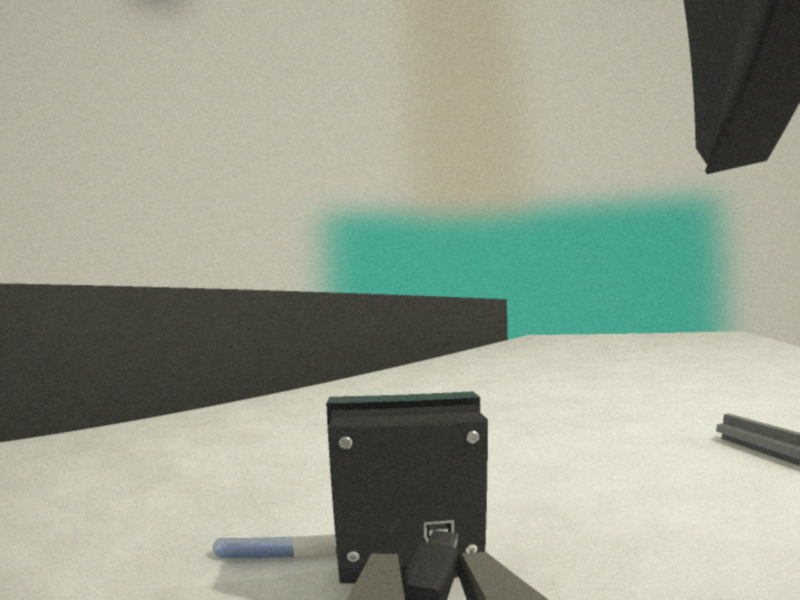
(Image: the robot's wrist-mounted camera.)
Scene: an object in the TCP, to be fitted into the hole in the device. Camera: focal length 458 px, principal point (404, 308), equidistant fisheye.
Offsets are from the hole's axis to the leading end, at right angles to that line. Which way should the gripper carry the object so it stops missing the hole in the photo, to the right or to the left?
It should carry it to the left.
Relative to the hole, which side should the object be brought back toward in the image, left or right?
Left
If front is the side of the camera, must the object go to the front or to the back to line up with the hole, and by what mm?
To the back, 3.6 mm.
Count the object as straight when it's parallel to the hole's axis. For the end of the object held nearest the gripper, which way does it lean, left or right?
left
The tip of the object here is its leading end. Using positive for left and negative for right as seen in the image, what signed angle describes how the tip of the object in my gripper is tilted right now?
-18°
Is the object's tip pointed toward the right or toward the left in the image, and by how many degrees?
Toward the right, 18°
